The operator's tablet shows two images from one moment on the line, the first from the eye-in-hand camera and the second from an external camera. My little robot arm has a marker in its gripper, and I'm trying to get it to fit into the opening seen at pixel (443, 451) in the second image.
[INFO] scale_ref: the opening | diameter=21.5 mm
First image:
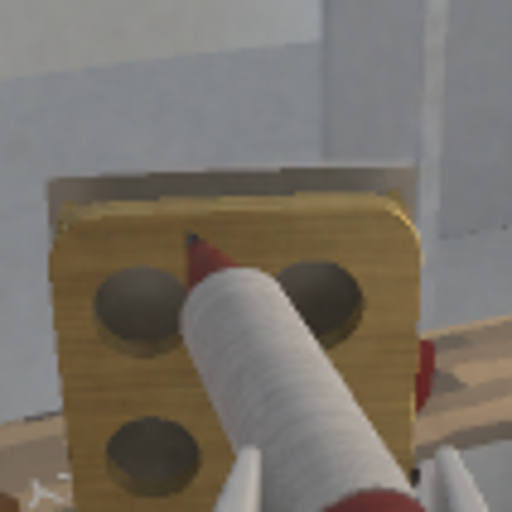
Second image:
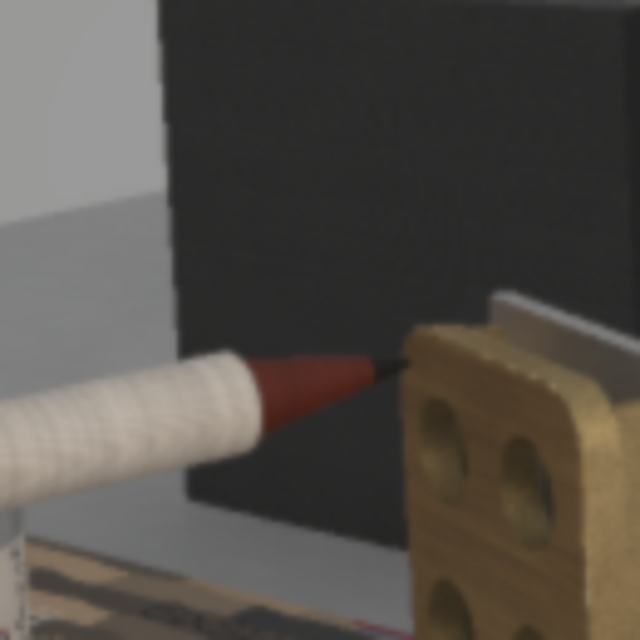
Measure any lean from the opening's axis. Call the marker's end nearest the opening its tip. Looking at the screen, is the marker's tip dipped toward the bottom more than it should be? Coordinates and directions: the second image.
No
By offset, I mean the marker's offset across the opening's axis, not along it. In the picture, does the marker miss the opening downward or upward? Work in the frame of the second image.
It misses upward in the picture.
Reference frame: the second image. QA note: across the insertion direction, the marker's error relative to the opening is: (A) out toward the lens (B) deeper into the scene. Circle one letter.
A
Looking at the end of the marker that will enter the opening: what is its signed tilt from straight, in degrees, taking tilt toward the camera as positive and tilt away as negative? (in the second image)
-11°
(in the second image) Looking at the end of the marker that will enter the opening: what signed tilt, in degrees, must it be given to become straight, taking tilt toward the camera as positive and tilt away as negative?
11°
